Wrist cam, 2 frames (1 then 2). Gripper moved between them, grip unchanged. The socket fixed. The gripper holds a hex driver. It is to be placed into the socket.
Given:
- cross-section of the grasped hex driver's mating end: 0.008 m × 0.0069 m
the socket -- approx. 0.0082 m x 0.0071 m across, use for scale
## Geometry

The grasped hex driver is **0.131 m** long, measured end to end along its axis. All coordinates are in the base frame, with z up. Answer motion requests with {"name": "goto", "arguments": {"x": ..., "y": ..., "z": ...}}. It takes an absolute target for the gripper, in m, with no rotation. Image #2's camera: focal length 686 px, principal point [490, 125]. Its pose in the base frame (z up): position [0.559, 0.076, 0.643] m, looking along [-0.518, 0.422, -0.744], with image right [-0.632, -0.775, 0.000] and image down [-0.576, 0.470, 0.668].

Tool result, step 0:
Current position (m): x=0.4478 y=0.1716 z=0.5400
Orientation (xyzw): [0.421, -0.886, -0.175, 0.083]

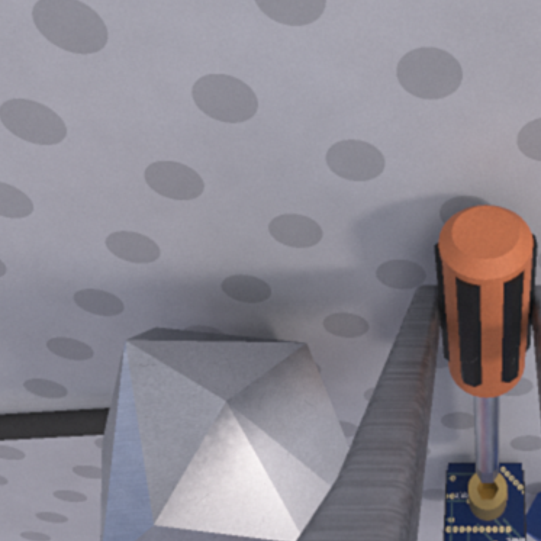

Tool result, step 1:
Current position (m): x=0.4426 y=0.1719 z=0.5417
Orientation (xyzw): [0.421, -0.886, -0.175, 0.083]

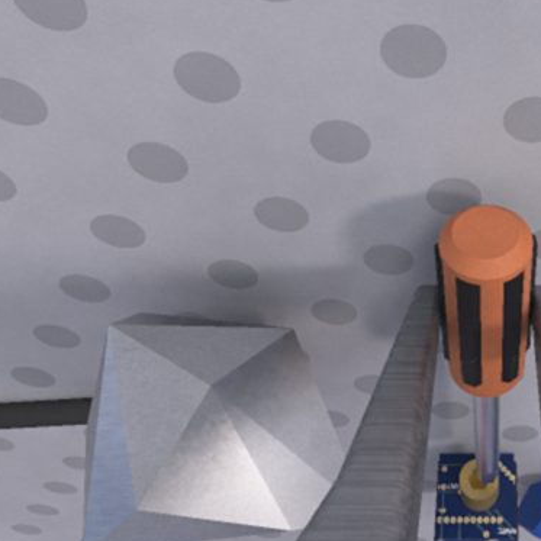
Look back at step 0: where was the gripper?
x=0.4478 y=0.1716 z=0.5400
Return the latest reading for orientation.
[0.421, -0.886, -0.175, 0.083]
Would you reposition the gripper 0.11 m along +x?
{"name": "goto", "arguments": {"x": 0.5526, "y": 0.1719, "z": 0.5417}}
